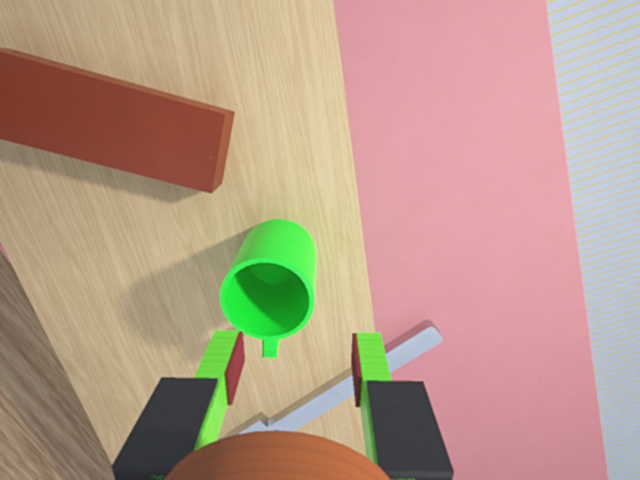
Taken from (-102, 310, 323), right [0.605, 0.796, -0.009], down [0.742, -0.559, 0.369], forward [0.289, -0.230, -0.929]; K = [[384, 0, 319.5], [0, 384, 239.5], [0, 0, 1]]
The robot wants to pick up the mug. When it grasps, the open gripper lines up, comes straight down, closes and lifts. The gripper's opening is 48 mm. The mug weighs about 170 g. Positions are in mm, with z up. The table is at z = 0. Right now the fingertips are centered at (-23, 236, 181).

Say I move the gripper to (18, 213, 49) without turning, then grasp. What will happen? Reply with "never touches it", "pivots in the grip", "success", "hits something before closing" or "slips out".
success
